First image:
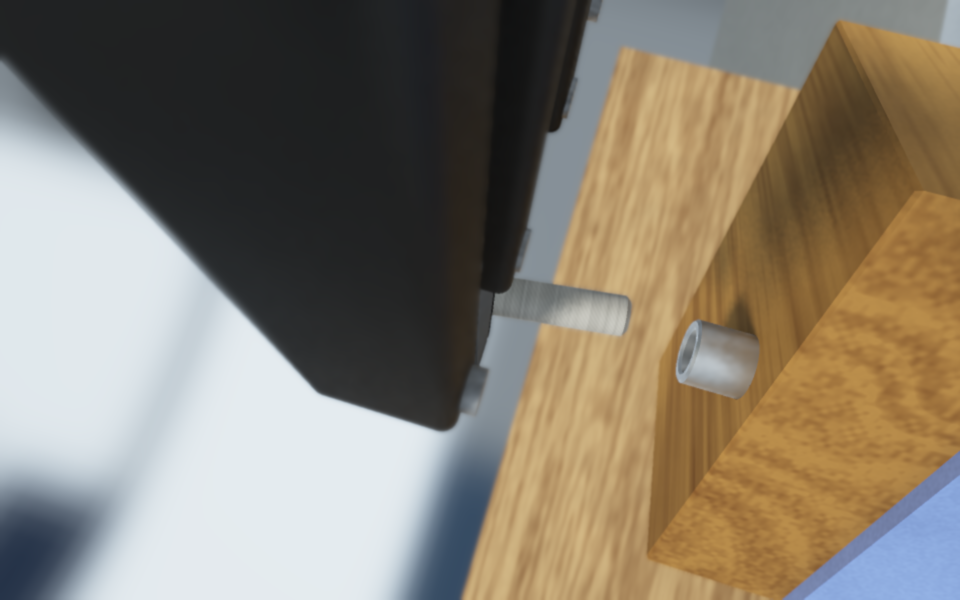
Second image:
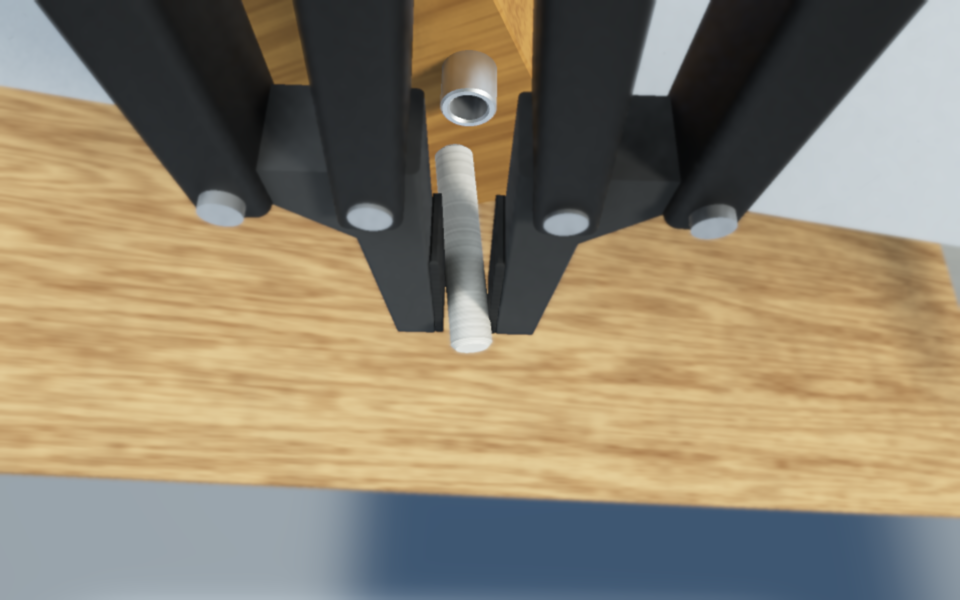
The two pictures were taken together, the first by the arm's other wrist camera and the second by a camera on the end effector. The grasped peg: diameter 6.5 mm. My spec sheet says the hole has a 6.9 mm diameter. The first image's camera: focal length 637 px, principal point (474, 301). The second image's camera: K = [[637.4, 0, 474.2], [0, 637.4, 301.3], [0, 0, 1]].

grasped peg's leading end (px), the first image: (628, 316)
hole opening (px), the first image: (686, 350)
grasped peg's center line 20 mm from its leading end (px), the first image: (502, 296)
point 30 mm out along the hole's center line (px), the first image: (501, 296)
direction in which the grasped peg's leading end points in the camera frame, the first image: [0.98, 0.16, -0.09]
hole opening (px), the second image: (468, 109)
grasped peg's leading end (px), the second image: (453, 152)
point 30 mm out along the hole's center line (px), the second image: (464, 257)
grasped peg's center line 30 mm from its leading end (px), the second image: (468, 314)
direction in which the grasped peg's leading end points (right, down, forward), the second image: [-0.09, -0.94, 0.34]
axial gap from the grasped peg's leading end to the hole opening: 10.0 mm
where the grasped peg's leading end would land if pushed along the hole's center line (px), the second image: (455, 106)
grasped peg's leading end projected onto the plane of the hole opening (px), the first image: (691, 334)
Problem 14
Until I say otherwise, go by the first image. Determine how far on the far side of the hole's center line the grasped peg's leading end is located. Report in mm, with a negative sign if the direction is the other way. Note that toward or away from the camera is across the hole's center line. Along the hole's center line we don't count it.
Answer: 0.3
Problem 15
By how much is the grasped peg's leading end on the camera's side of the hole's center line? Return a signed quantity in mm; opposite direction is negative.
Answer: -0.3
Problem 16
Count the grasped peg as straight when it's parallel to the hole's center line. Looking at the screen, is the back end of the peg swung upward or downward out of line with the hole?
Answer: downward
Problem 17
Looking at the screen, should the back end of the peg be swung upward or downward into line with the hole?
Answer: upward
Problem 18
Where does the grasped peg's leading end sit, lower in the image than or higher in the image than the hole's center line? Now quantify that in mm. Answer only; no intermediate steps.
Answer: higher, 2.5 mm
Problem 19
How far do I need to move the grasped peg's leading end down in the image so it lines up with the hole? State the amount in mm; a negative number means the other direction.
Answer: 2.5
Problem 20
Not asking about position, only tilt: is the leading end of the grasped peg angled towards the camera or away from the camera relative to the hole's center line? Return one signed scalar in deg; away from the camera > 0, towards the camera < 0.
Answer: 0.4
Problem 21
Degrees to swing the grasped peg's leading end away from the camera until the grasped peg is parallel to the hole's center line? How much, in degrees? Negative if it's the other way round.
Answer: -0.4
